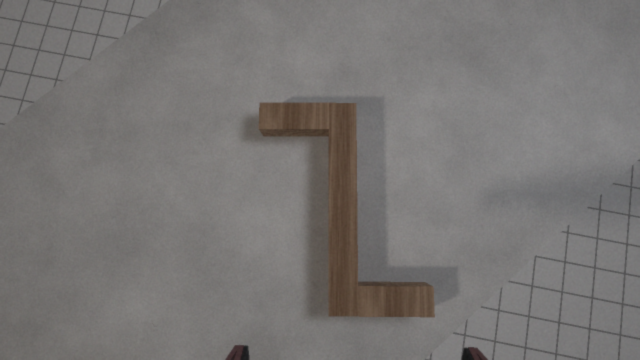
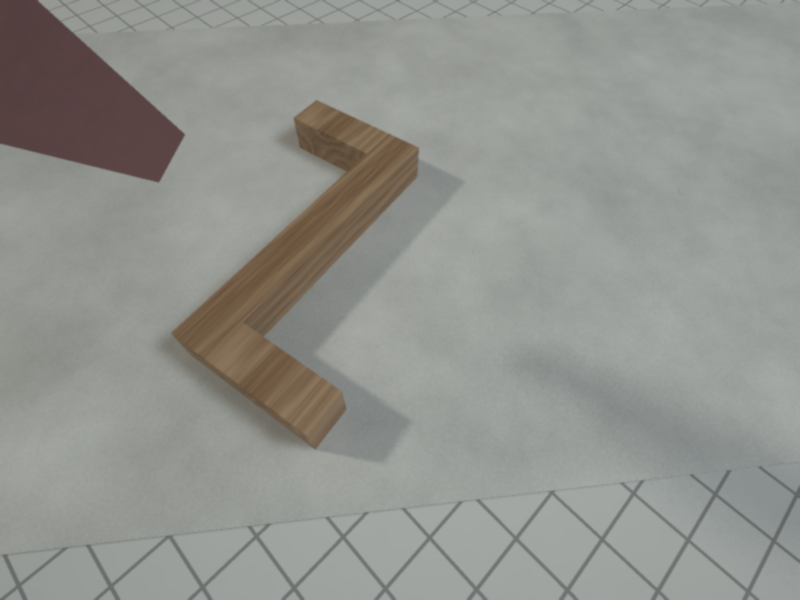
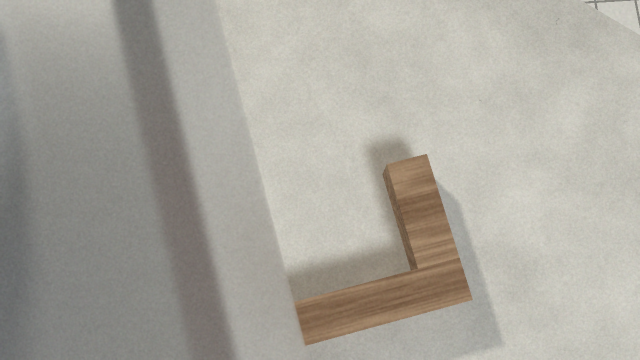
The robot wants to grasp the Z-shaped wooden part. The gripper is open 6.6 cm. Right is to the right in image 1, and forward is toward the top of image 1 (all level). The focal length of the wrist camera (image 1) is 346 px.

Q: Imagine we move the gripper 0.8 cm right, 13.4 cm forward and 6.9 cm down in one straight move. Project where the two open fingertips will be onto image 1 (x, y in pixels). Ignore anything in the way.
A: [296, 58] and [413, 58]

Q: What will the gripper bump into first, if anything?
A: Nothing

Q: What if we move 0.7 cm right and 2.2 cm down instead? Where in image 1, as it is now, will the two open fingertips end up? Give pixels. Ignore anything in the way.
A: [280, 334] and [456, 336]

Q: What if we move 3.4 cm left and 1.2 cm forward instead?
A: [142, 314] and [349, 316]
